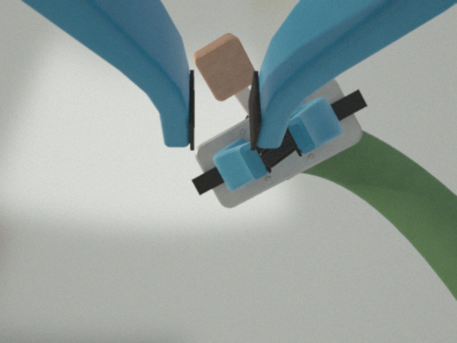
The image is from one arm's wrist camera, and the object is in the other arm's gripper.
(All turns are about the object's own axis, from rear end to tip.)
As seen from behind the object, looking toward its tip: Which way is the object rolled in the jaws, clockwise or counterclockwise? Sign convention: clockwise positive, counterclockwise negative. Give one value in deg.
9.0
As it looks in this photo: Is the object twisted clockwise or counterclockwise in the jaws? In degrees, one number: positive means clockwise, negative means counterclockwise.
-9.0
